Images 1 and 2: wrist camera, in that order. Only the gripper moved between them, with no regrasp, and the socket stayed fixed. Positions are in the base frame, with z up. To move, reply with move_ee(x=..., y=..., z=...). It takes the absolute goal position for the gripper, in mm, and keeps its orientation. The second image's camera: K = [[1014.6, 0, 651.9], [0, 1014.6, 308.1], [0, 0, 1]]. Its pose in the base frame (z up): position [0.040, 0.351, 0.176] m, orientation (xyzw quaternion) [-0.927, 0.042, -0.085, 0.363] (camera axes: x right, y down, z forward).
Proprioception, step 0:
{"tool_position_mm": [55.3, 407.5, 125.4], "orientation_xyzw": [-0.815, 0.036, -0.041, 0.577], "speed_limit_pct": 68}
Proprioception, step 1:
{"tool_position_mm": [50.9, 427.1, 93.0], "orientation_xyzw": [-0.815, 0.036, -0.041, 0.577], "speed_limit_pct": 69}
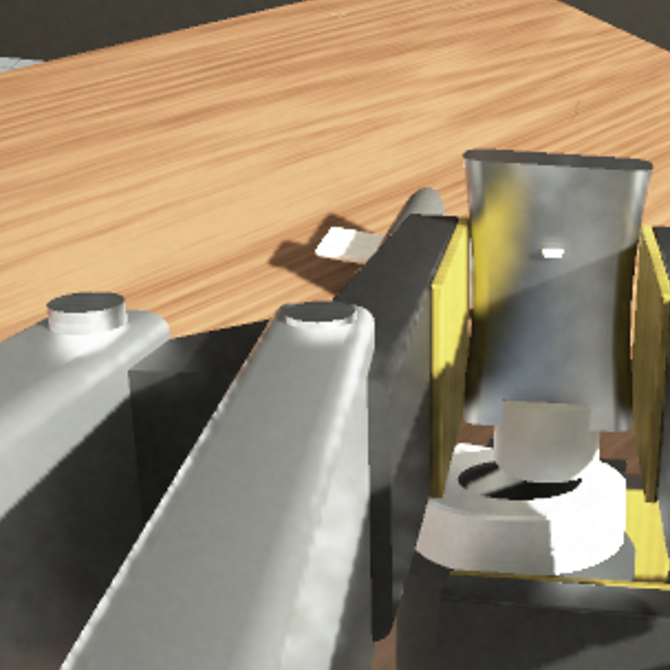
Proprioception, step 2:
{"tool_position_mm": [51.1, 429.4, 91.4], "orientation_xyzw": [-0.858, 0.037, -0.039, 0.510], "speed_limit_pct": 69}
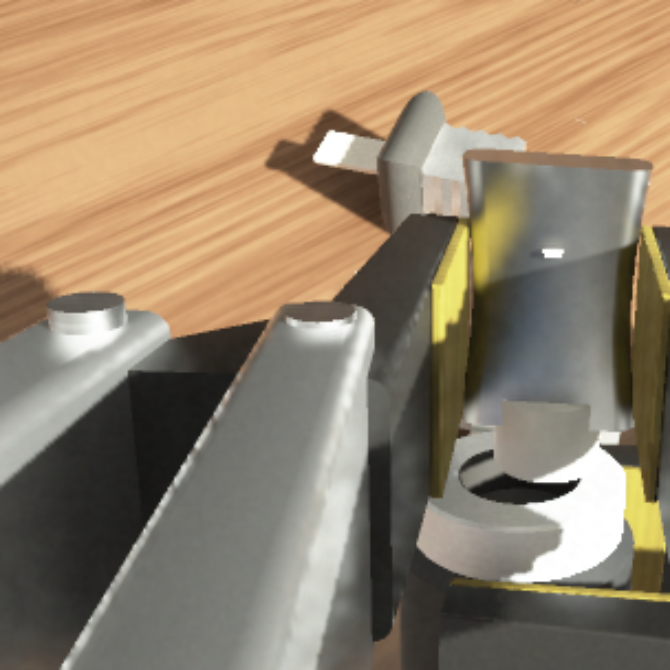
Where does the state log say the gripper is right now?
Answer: [51.1, 429.4, 91.4]

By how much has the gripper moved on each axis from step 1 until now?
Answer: [0.2, 2.3, -1.6]
